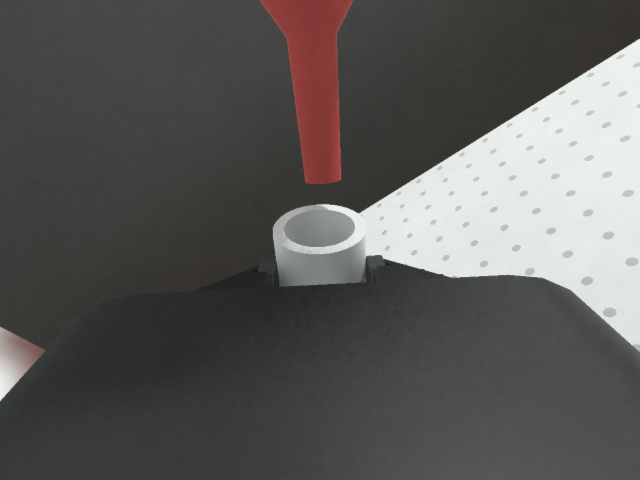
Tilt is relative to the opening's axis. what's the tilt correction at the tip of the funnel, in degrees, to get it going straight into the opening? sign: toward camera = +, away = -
-14°
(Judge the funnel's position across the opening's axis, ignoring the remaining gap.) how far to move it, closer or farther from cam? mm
closer, 10 mm
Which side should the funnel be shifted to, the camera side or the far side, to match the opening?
The camera side, 10 mm.
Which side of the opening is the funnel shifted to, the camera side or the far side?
The far side, 10 mm.
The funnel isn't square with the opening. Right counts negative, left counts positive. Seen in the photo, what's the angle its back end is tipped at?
2°
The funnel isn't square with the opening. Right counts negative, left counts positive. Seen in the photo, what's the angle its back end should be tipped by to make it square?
-2°
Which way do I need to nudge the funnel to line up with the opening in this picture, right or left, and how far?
Left, 2 mm
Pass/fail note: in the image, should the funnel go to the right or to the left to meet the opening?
To the left
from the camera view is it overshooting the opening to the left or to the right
to the right
